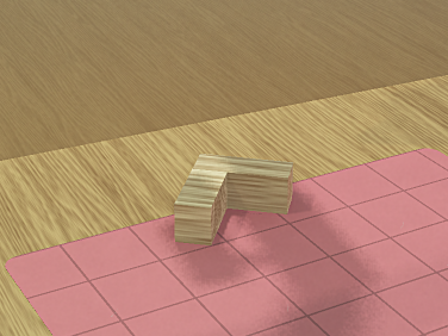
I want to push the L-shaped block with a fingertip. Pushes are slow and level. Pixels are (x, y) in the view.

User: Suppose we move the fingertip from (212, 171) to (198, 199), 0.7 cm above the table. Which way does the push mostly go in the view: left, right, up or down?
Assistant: down

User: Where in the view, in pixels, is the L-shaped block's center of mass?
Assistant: (225, 193)

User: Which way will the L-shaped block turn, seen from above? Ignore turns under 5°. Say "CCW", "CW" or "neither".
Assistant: CCW
